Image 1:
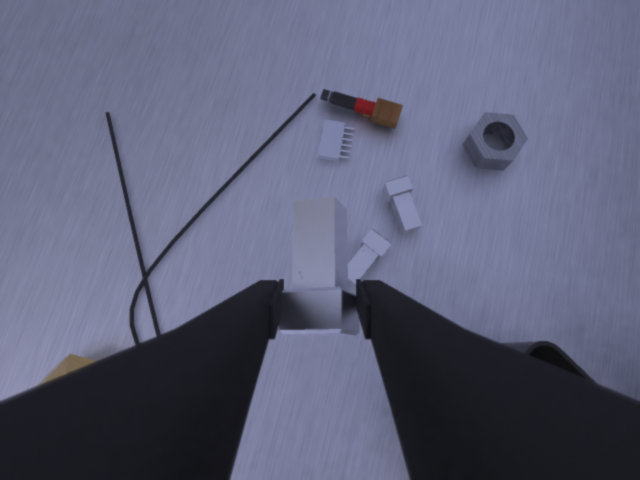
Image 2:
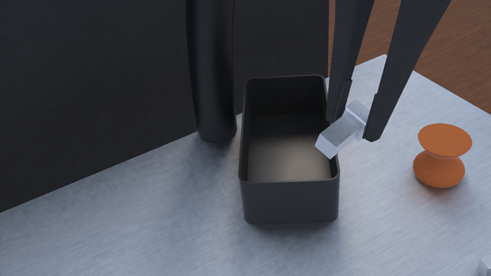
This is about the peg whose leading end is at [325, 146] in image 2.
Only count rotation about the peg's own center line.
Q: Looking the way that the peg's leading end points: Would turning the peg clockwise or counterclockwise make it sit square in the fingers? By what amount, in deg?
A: 20 degrees clockwise
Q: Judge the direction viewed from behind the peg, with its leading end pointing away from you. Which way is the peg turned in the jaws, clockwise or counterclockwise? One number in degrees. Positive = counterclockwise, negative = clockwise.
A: 20
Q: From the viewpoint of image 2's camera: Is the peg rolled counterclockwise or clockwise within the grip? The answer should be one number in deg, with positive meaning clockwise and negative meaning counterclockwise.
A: 20
